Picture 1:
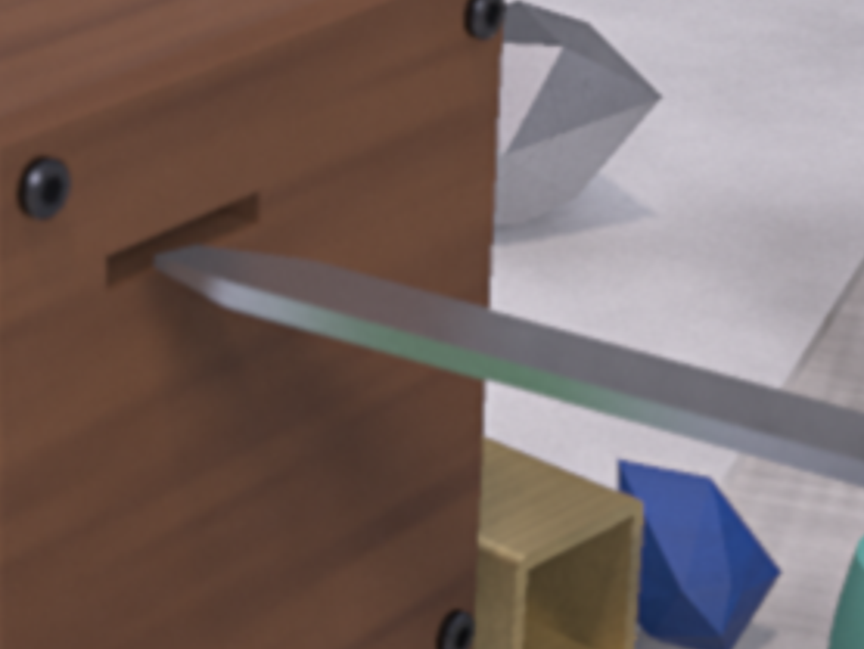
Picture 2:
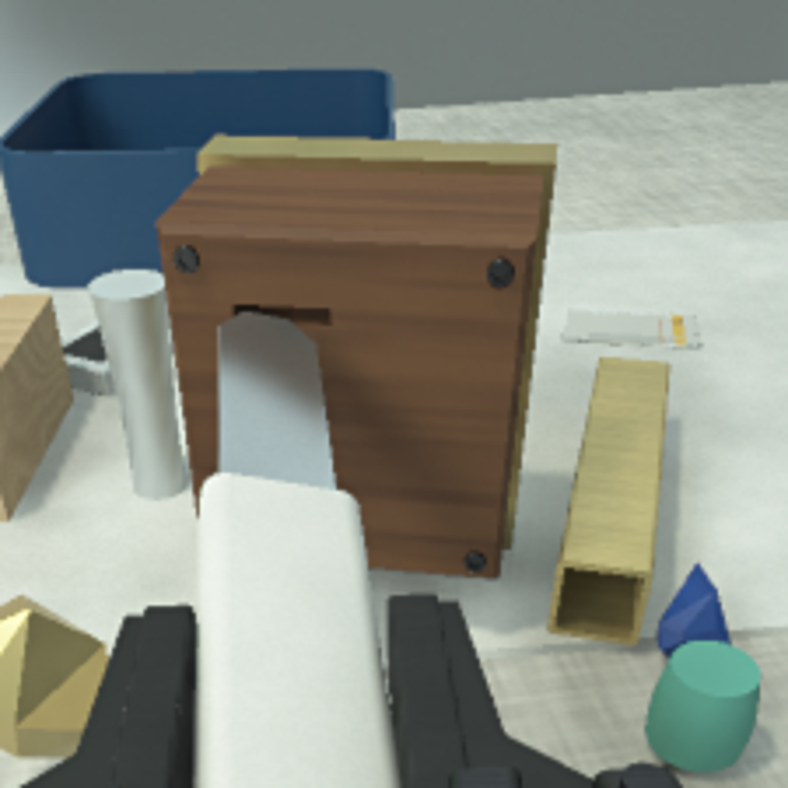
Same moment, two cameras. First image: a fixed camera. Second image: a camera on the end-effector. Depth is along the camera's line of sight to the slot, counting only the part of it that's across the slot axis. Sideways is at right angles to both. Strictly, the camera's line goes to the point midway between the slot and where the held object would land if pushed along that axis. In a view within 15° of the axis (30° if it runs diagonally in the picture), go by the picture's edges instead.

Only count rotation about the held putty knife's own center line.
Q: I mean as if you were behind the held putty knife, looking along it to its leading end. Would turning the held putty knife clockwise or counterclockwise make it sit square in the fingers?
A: Counterclockwise
